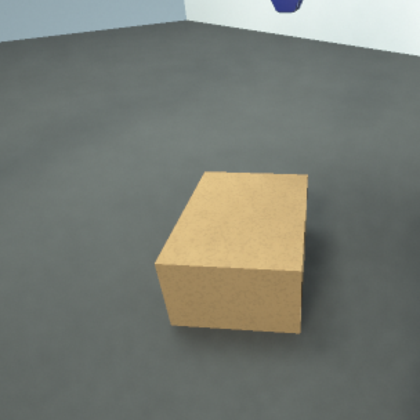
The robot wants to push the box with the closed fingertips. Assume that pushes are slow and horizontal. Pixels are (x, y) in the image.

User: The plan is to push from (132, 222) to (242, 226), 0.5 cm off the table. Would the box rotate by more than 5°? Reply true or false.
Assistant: true
